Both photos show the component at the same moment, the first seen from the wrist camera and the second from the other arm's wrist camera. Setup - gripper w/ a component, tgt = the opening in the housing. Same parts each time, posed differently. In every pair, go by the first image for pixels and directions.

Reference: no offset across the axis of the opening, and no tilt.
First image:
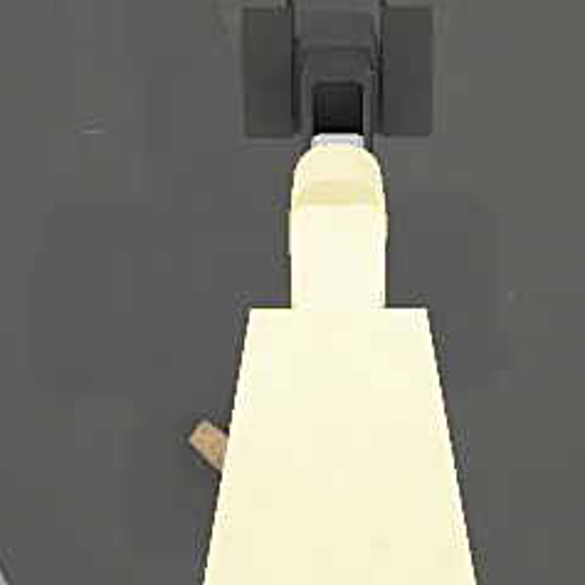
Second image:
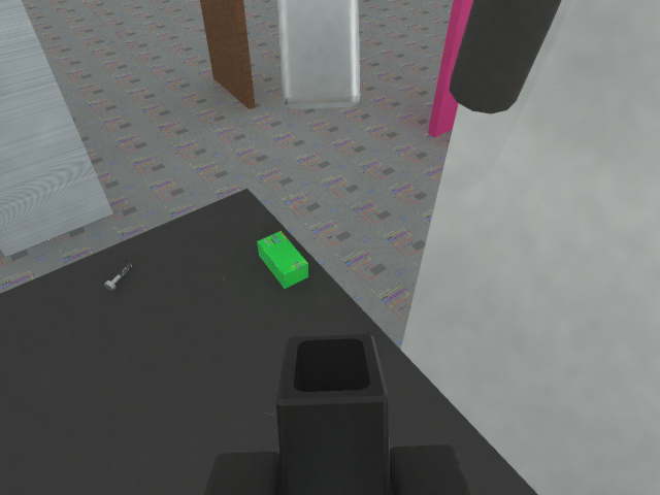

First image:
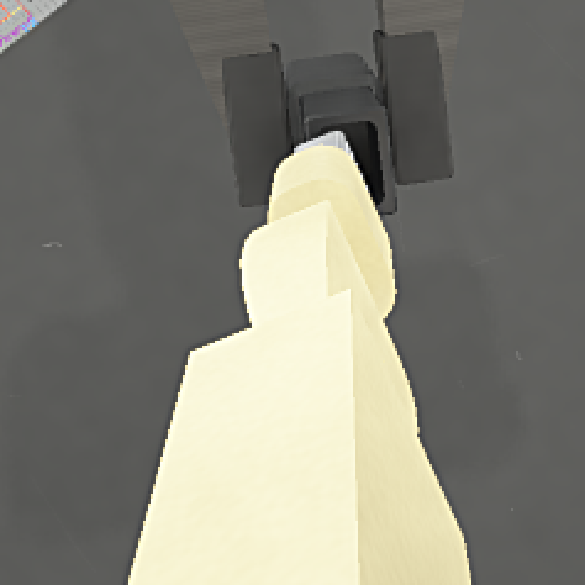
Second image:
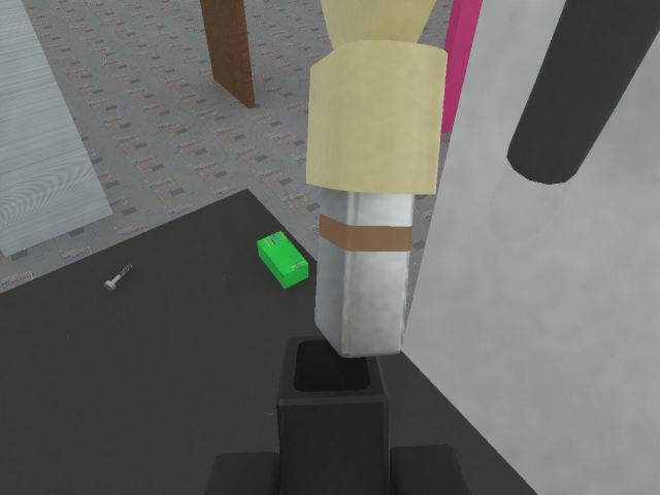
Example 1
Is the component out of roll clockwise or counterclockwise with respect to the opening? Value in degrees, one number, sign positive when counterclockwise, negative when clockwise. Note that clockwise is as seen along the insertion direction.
16
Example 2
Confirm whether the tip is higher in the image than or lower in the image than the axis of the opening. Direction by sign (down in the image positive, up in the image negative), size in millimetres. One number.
0.2
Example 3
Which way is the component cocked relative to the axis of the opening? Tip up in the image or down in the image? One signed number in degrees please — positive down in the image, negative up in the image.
-5
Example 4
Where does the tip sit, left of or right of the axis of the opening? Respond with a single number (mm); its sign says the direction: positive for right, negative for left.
-2.5
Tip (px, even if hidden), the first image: (332,173)
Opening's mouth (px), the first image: (351,166)
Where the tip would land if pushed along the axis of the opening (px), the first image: (331,168)

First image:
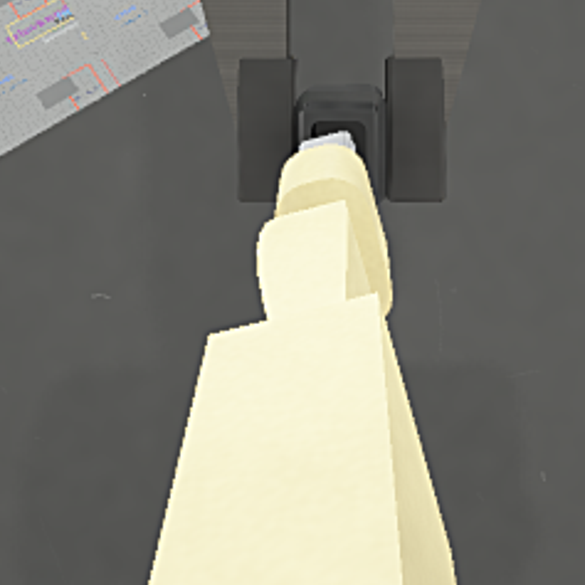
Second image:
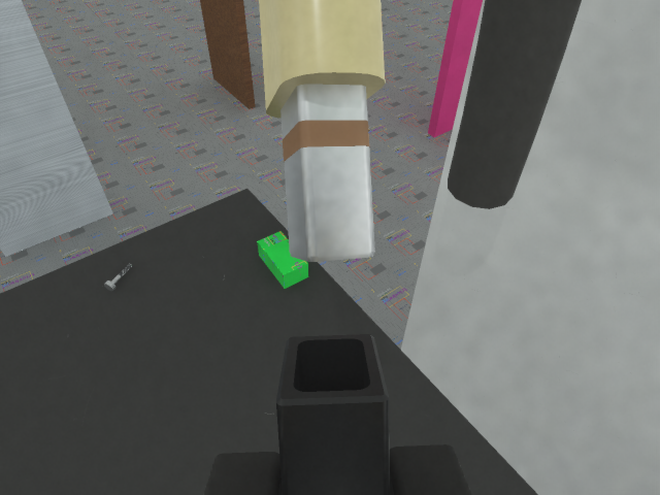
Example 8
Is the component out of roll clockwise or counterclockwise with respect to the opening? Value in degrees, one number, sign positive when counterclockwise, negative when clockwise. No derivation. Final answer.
15
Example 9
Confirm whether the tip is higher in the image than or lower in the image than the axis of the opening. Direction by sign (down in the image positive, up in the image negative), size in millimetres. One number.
0.1
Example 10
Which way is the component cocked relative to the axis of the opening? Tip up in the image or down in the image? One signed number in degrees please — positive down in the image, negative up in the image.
-11
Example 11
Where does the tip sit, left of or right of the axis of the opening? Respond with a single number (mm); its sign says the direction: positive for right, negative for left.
-0.2
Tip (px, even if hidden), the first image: (334,173)
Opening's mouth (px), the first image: (338,162)
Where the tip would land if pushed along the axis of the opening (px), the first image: (336,163)

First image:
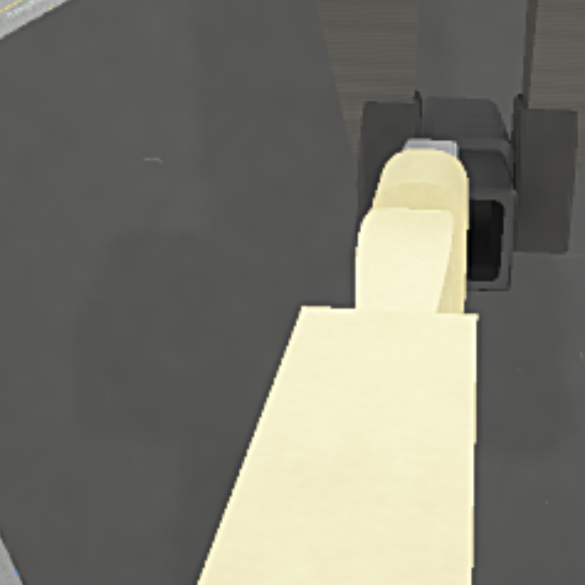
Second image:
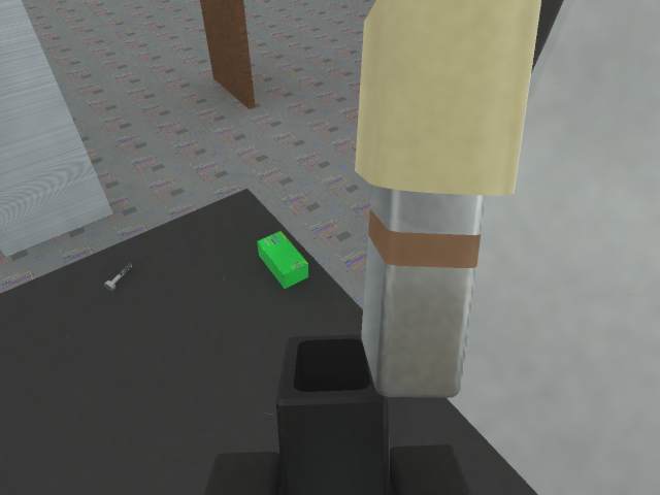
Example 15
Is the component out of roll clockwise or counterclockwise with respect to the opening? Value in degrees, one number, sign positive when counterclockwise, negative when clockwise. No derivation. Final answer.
2
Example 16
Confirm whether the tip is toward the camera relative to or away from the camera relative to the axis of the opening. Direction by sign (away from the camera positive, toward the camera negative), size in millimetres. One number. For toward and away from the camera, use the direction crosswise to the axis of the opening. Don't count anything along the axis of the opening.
-10.2
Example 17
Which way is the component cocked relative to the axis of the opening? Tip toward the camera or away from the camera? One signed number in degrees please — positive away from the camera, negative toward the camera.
1
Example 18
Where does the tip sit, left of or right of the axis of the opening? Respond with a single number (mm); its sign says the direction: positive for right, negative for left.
-3.9
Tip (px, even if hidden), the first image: (430,178)
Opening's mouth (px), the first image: (473,240)
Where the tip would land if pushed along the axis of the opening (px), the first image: (429,167)
